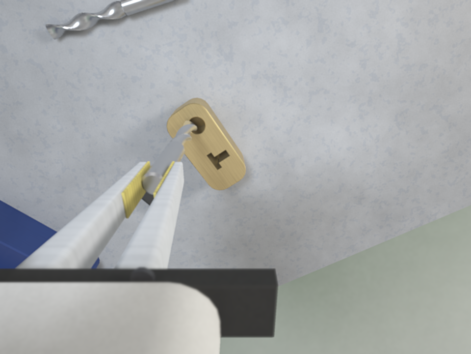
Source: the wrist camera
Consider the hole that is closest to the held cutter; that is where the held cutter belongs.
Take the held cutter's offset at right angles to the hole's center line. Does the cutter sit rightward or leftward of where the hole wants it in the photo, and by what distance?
Leftward, 4 mm
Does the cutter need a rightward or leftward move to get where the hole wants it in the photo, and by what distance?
Rightward, 4 mm
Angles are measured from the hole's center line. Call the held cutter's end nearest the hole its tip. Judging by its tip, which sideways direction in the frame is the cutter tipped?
Right
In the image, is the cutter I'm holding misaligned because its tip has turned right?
Yes
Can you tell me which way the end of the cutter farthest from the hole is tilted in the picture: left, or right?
Left
